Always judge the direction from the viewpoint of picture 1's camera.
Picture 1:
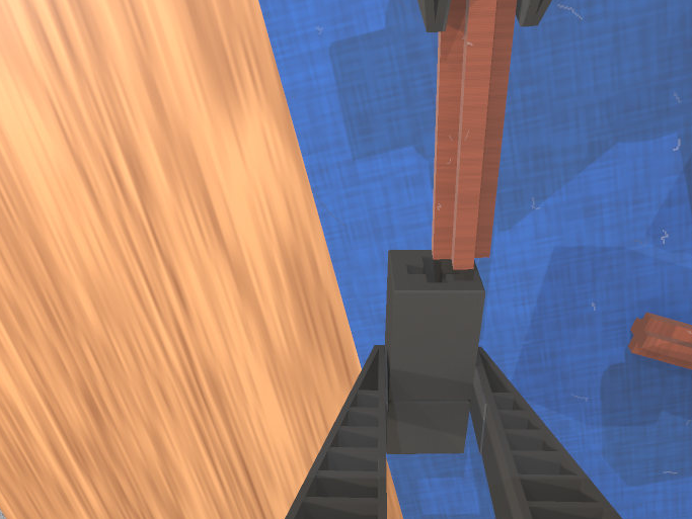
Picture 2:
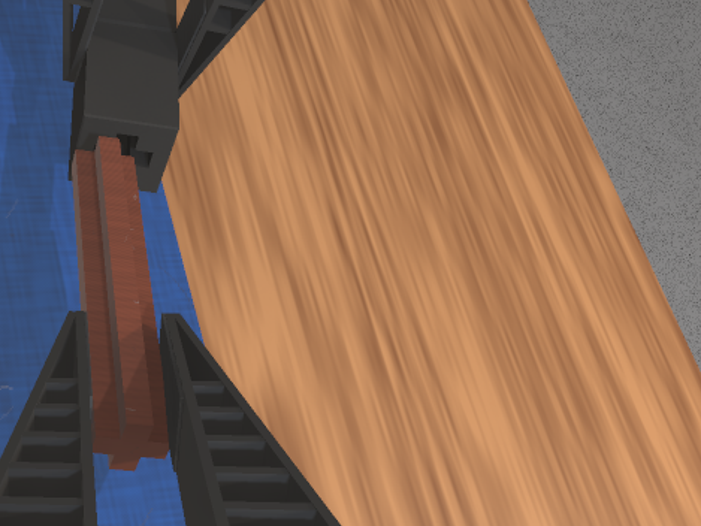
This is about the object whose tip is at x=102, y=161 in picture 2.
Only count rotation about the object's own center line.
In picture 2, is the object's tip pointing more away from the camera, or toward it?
Away
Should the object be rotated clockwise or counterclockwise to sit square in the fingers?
Counterclockwise
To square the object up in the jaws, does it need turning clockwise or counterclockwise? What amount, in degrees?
Counterclockwise, 9°
